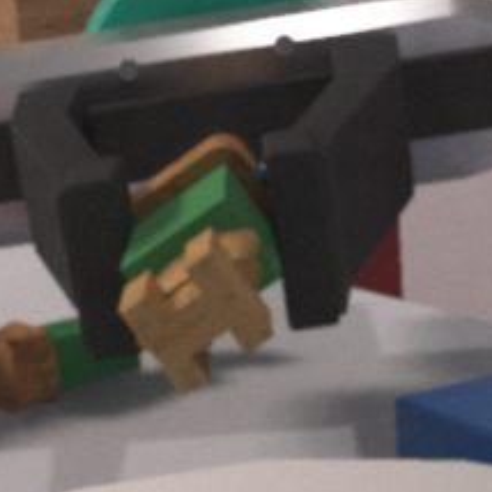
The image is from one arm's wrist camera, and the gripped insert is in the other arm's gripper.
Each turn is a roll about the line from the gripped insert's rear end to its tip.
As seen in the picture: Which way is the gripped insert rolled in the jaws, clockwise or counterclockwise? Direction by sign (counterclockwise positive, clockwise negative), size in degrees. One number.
+26
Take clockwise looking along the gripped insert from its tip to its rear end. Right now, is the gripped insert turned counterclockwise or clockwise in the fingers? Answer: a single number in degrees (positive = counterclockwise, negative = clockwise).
+26
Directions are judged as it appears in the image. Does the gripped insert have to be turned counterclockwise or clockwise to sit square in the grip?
Clockwise
